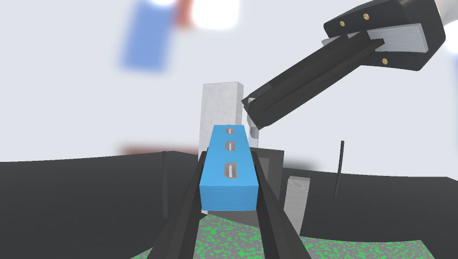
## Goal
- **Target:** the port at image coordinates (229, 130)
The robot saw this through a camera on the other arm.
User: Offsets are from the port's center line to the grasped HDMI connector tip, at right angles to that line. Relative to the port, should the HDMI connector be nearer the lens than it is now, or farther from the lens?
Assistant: Farther

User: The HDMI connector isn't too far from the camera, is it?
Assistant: No, it isn't.

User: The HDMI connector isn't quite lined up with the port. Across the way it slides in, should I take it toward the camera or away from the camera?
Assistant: away

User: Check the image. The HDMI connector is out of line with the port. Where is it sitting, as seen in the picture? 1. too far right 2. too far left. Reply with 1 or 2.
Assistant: 1

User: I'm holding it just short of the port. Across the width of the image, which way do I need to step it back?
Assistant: To the left.
